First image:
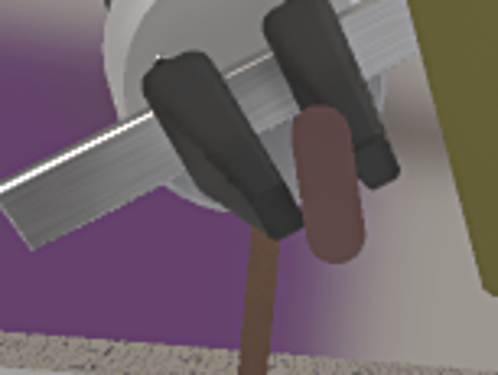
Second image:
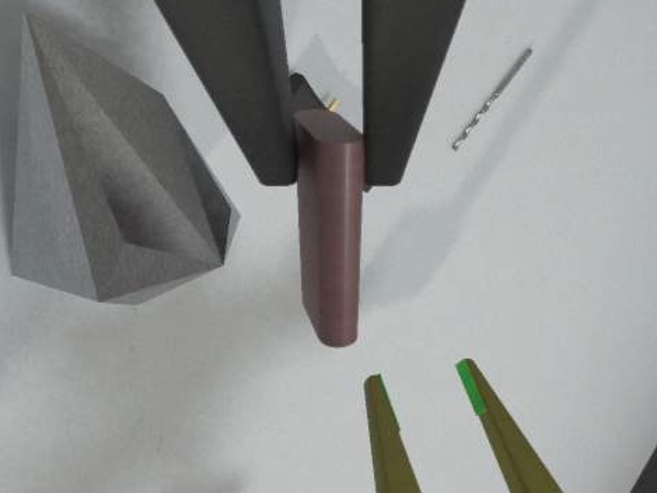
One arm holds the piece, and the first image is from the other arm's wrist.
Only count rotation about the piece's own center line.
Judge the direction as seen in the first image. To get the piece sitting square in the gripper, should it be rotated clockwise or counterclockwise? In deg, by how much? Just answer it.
Counterclockwise, 19°

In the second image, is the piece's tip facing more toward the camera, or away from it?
Away

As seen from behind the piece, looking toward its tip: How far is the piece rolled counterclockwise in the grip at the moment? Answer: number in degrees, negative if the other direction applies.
19

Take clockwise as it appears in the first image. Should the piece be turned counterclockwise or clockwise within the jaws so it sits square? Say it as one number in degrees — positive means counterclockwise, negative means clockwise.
19
